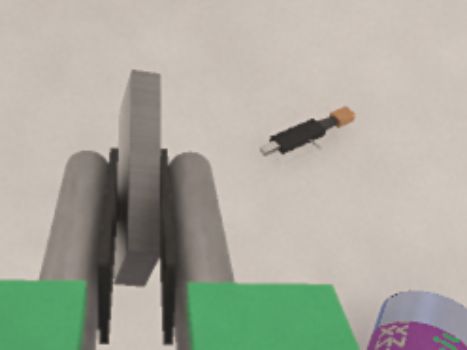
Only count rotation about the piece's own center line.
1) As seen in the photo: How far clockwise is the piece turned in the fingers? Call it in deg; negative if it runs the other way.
11
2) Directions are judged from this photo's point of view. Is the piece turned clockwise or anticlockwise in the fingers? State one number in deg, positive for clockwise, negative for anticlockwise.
11
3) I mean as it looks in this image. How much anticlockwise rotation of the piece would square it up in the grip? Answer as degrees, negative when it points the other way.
11
